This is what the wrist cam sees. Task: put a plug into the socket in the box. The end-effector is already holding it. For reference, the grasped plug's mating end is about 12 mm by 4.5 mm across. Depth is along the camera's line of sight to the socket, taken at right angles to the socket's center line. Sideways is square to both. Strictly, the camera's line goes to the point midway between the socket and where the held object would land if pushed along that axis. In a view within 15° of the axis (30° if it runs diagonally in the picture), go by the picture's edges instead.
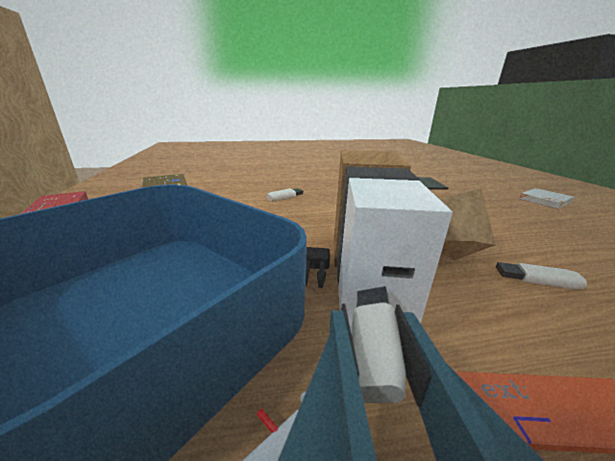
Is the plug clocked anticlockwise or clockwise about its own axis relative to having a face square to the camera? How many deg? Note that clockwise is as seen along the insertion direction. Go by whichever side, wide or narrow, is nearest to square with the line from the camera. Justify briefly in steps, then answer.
Across its tip, its midline runs from (358, 294) to (387, 289)
Square to the camera, that would run from (357, 292) to (387, 292)
So it's rolled about 12° anticlockwise
Answer: Anticlockwise, 12°
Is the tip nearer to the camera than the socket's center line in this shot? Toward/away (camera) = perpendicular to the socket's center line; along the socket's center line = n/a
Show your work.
Tip at (372, 292), socket at (398, 272)
Gap along the axis ≈ 2.4 mm
Pushed straight in, it lands at (371, 288)
Its miss has a component of 10.5 px further from the camera
Scale that way ≈ 1.96 px/mm
Offset = 10.5 / 1.96 = 5.4 mm
Answer: No
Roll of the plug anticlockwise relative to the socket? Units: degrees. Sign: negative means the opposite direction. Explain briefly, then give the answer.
Across its tip, its midline runs from (358, 294) to (387, 289)
Matched to the socket, that would run from (357, 290) to (387, 294)
So it's rolled about 22° anticlockwise
Answer: 22
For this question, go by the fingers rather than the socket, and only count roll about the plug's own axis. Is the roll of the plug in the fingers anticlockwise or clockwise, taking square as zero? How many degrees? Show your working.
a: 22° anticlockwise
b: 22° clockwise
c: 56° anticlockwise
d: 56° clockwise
Across its tip, its midline runs from (358, 294) to (387, 289)
Square in the fingers, that would run from (357, 290) to (387, 294)
So it's rolled about 22° anticlockwise
Answer: a
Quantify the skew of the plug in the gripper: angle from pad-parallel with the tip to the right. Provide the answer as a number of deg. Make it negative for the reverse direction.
11
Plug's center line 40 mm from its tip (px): (377, 380)
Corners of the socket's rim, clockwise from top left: (383, 265), (415, 268), (412, 278), (381, 276)
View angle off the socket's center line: 37°
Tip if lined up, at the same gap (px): (399, 275)
